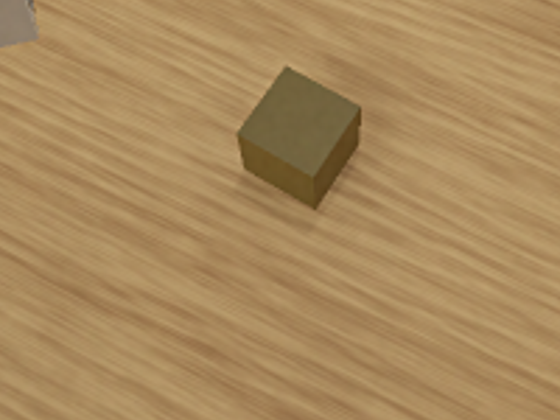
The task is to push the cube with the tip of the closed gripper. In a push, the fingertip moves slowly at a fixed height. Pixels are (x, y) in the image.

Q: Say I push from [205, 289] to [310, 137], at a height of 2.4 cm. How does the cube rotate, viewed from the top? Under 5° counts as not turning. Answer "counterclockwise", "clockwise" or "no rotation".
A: counterclockwise
